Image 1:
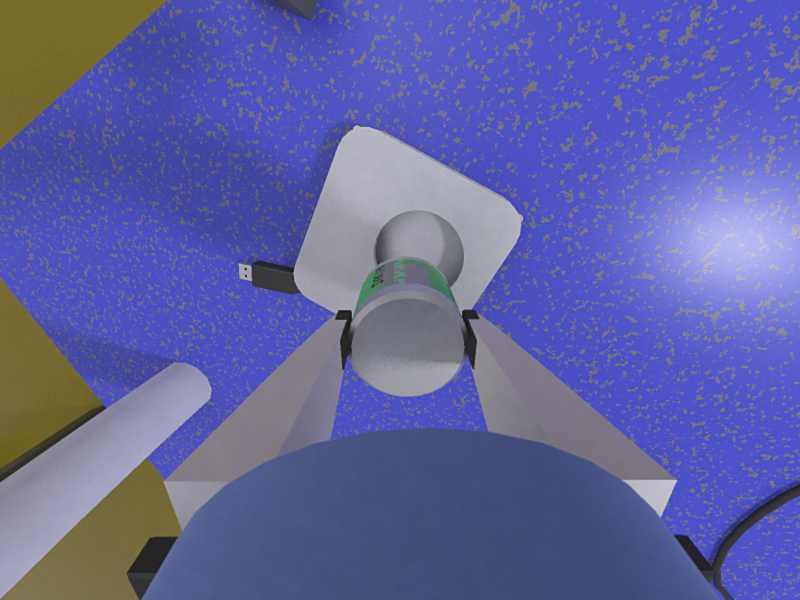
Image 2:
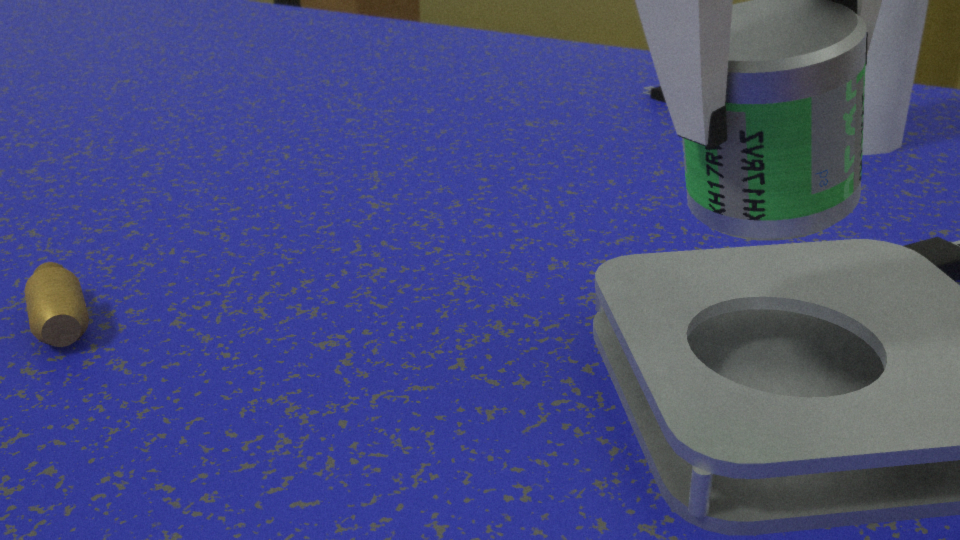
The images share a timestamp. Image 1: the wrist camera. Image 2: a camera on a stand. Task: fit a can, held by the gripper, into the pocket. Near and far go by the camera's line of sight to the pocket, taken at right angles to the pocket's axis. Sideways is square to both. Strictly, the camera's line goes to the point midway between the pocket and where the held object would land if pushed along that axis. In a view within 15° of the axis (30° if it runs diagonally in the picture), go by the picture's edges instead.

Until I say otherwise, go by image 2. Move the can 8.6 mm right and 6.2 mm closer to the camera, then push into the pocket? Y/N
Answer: No. Swing the can's tail end 7° right and 9° farther from the camera, pivoting on its leading end. Then make that move, and guide it straight in.
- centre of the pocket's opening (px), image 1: (417, 257)
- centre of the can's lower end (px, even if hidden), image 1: (405, 299)
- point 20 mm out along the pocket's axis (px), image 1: (411, 266)
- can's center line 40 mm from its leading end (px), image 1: (407, 338)
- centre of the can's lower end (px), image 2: (771, 199)
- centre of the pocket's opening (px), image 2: (784, 342)
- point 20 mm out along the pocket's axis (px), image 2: (793, 280)
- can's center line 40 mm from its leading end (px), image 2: (768, 62)
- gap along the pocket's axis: 40.4 mm
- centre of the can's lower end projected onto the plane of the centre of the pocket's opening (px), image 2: (755, 327)
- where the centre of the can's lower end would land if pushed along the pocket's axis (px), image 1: (417, 274)
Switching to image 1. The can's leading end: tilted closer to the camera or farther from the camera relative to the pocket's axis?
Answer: farther
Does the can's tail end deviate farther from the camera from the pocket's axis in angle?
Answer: no
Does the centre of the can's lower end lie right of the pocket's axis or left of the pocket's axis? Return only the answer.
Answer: right
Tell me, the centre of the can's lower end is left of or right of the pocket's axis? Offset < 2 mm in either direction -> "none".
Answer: right
